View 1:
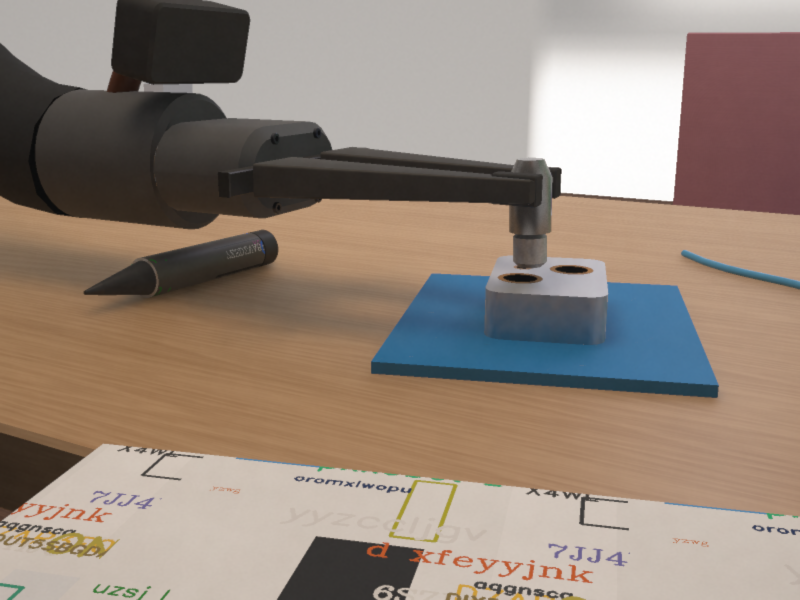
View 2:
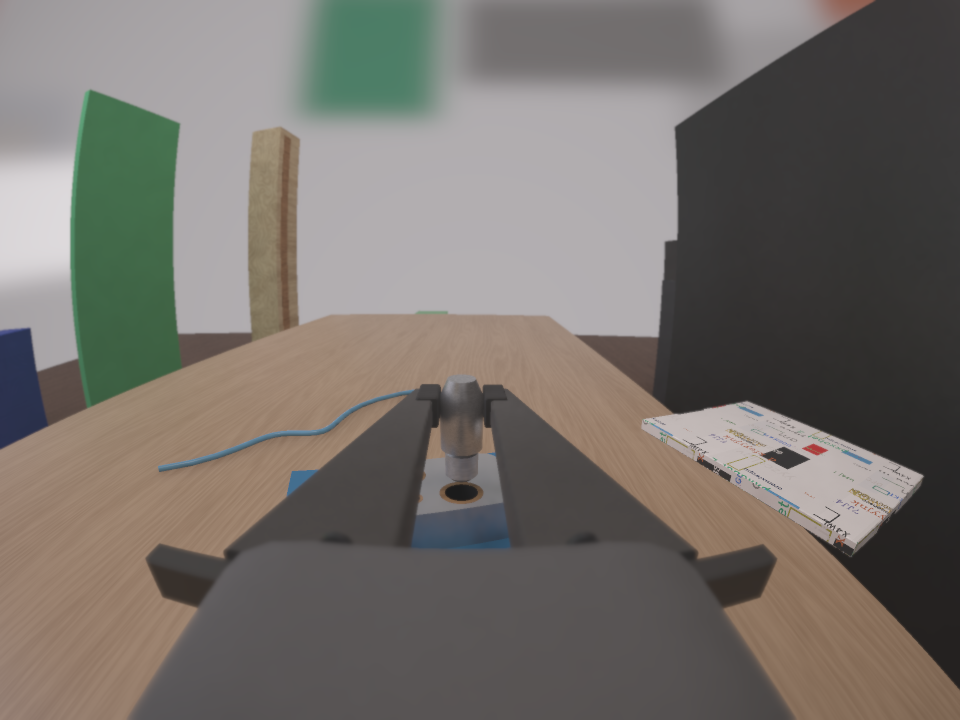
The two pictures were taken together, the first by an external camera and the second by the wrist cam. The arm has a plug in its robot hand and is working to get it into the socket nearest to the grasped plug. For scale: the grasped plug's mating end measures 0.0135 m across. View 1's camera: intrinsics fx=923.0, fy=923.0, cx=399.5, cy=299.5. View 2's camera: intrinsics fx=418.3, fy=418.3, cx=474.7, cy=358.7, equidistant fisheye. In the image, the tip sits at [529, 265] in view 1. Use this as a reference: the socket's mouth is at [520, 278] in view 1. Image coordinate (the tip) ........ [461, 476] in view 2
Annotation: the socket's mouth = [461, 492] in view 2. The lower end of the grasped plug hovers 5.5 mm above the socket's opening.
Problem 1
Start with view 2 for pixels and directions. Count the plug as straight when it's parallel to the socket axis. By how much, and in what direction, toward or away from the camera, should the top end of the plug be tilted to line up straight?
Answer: 2° away from the camera

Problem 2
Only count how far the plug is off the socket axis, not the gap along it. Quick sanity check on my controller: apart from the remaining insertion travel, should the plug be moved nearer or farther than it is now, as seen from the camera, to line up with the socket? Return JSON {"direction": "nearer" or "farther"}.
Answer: {"direction": "nearer"}

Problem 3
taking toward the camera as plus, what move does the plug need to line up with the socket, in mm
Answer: +3.8 mm

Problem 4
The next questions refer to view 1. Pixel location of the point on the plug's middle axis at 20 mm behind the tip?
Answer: [530, 216]

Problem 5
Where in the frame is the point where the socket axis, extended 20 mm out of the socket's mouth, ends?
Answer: [522, 229]

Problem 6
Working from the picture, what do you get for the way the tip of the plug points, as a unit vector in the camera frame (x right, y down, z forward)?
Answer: [0.02, 0.97, 0.24]

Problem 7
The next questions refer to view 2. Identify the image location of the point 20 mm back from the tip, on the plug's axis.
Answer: [461, 432]

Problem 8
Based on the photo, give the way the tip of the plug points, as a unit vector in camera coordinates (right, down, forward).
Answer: [-0.01, 0.97, 0.25]

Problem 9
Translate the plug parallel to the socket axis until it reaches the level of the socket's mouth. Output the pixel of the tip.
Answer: [461, 487]

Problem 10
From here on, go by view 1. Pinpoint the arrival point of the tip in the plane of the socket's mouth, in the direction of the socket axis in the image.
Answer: [529, 279]

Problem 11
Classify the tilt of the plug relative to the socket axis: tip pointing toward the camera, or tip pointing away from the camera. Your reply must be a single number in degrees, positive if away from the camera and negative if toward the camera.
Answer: -1
